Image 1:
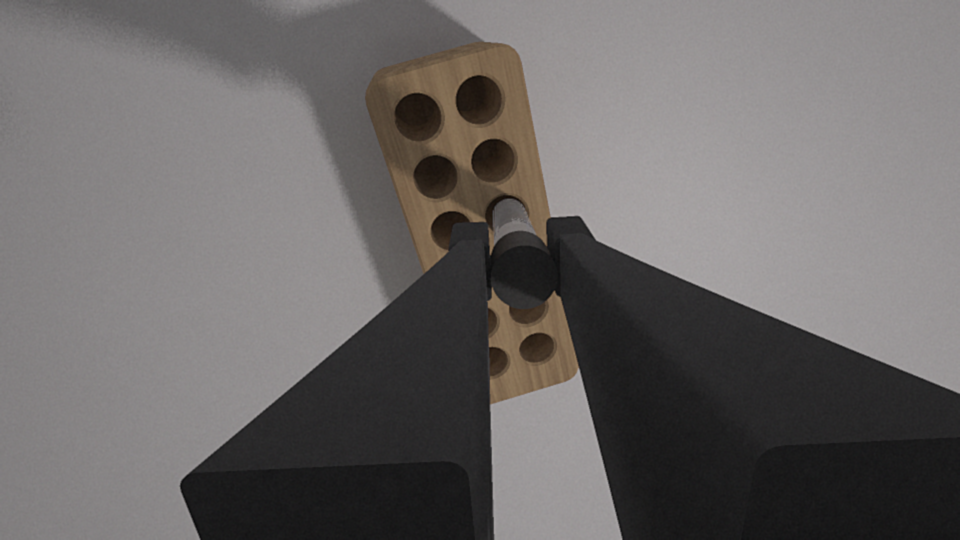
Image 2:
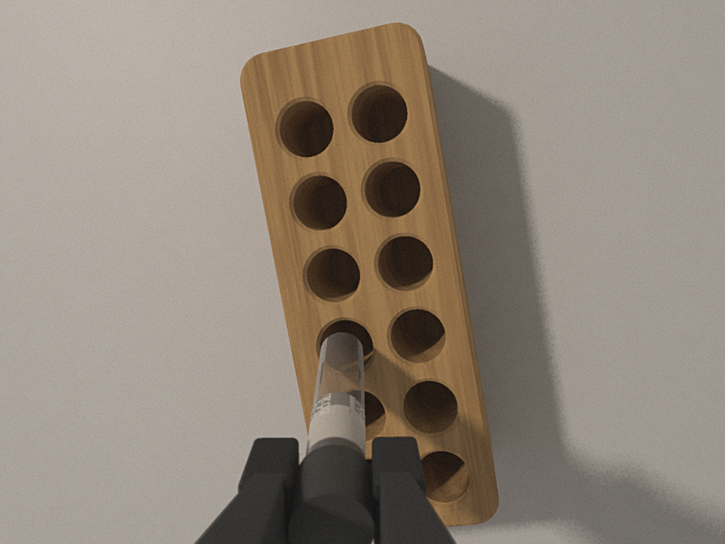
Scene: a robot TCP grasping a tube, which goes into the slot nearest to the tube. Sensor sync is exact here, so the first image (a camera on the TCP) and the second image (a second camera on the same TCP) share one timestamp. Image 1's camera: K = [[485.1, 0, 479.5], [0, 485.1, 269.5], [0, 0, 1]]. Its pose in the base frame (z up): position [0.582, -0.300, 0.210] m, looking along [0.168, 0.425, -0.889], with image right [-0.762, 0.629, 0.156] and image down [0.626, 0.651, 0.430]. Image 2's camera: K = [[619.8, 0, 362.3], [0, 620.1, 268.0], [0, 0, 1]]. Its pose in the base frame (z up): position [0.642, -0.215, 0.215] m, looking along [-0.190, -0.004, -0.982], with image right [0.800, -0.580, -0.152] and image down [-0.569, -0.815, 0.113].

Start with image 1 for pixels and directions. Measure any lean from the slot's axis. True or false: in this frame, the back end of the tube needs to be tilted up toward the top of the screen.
False
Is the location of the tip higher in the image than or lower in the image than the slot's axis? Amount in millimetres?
Higher, 1 mm
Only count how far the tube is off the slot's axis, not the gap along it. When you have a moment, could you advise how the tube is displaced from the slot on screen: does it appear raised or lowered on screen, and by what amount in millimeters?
Raised, 1 mm
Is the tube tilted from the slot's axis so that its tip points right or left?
Right
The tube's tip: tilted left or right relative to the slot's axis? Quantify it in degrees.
Right, 10°
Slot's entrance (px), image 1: (506, 216)
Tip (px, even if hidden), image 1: (509, 215)
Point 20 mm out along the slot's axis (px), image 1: (518, 235)
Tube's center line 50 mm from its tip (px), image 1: (517, 249)
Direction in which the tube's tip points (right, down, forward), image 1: [0.01, -0.29, 0.96]
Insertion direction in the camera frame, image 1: [-0.16, -0.43, 0.89]
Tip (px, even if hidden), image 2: (342, 350)
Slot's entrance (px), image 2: (345, 347)
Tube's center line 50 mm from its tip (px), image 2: (336, 448)
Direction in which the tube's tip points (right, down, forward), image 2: [-0.01, -0.28, 0.96]
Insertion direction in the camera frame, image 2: [0.15, -0.11, 0.98]
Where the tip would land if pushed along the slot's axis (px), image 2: (342, 349)
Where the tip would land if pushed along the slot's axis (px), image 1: (508, 213)
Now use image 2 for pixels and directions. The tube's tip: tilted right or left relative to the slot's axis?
Left
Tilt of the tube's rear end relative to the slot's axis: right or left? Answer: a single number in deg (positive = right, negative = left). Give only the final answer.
9
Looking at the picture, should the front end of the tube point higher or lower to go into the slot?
lower
